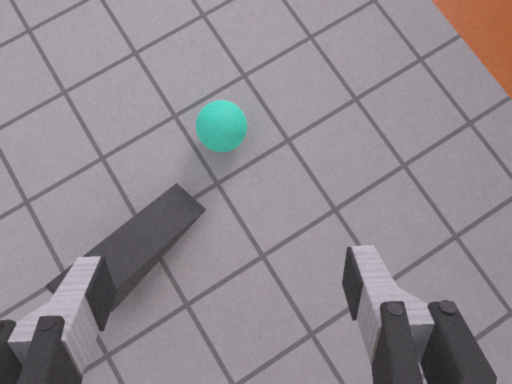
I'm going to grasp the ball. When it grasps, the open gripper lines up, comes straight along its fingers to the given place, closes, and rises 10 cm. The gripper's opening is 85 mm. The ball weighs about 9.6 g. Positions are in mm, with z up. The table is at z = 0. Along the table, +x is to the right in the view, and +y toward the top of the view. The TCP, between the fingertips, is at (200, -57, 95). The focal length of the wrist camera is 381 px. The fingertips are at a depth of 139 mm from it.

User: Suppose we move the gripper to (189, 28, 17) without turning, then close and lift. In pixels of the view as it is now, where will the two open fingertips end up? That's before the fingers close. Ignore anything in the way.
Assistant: (151, 128) and (291, 123)

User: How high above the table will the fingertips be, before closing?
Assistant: 17 mm

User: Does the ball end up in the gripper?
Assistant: Yes.
